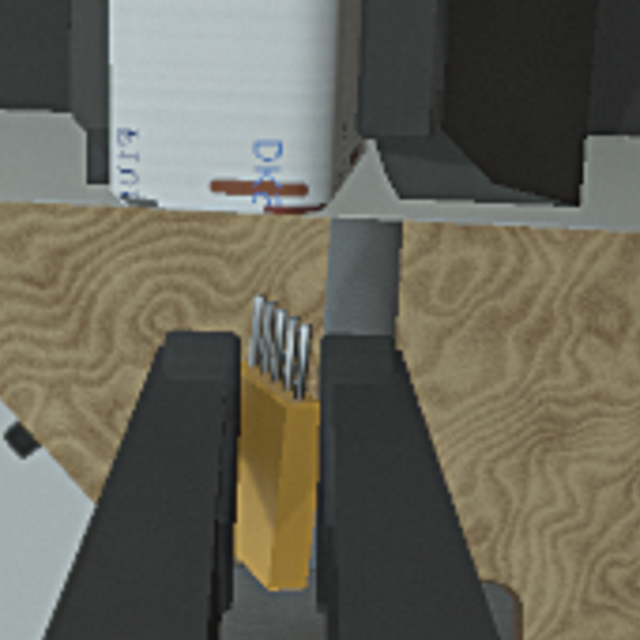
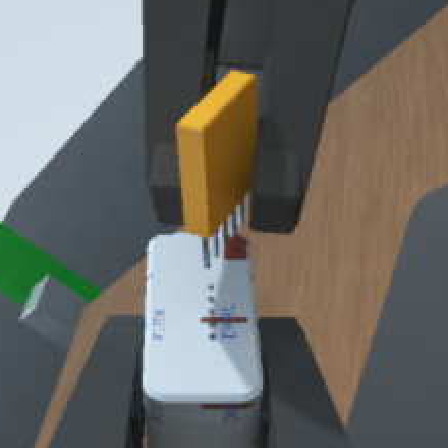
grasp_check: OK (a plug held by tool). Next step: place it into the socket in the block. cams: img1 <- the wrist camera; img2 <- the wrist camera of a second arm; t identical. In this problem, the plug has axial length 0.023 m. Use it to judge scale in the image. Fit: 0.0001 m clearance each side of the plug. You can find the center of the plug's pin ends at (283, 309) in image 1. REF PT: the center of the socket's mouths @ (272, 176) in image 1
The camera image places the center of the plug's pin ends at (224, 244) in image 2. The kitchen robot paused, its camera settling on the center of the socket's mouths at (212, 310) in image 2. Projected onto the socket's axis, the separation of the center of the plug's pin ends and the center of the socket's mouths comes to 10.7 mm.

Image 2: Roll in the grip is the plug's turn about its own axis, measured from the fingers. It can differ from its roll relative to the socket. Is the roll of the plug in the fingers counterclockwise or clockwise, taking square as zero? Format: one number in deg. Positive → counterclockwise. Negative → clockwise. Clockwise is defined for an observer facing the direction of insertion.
-22
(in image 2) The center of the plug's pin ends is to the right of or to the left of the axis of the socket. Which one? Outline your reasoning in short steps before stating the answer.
Tip at (224, 244), socket at (212, 310)
Gap along the axis ≈ 10.7 mm
Pushed straight in, it lands at (222, 299)
Its miss has a component of 9.3 px right
Scale that way ≈ 6.75 px/mm
Offset = 9.3 / 6.75 = 1.4 mm
Answer: right
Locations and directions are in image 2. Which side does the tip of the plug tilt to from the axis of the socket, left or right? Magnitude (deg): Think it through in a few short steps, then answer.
Tip at (224, 244)
20 mm back along its center line: (218, 116)
If it were straight, that would be at (229, 119)
The difference has a component of 11.3 px left
At about 8.21 px/mm, that's 11.3 / 8.21 = 1.4 mm
Its tail end leans asin(1.4 / 20) = 4° that way, so its tip points right
Answer: 4 degrees right
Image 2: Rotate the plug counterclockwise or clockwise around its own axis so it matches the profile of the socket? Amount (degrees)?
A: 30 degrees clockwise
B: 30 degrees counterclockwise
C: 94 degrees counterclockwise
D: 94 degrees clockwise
B
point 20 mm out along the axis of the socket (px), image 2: (215, 202)
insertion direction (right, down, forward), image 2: [0.02, 0.67, 0.74]
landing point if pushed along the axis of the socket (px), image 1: (287, 181)
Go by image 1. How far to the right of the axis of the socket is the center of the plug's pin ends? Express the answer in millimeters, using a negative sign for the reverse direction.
1.2
